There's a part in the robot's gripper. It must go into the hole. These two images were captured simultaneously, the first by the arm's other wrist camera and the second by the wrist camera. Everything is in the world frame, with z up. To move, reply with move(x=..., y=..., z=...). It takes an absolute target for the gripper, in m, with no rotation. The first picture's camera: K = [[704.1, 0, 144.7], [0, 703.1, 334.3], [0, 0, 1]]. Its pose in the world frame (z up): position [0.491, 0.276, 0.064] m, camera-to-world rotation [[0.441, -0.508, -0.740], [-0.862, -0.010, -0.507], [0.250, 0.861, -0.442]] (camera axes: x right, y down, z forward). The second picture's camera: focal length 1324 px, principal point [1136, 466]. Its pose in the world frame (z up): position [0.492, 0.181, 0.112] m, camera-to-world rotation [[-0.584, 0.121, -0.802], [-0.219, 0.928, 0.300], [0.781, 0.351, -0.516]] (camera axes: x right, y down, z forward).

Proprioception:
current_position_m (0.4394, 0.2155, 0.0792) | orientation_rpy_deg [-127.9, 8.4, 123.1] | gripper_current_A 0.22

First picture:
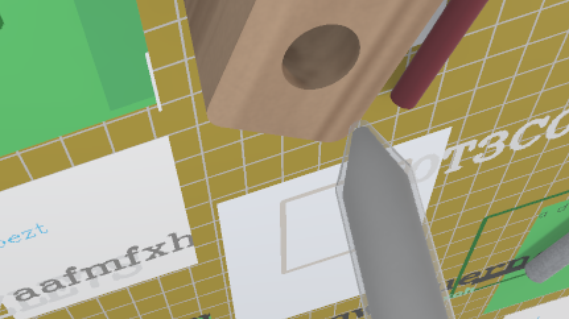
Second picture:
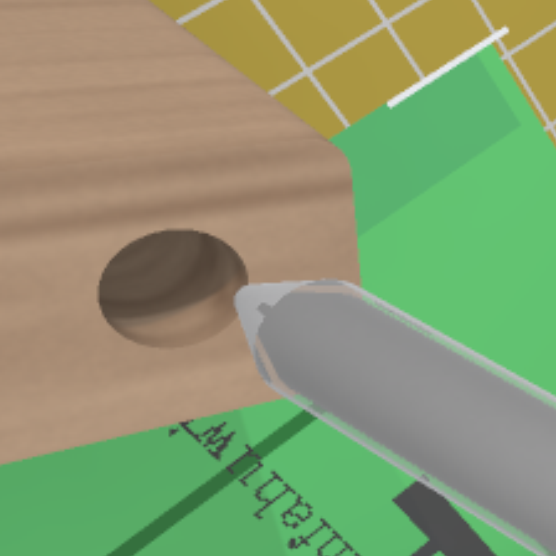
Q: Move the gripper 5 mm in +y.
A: move(x=0.4394, y=0.2205, z=0.0792)
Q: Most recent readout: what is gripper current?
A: 0.22 A
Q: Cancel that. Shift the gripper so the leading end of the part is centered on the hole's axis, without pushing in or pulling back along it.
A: move(x=0.4401, y=0.2192, z=0.0786)
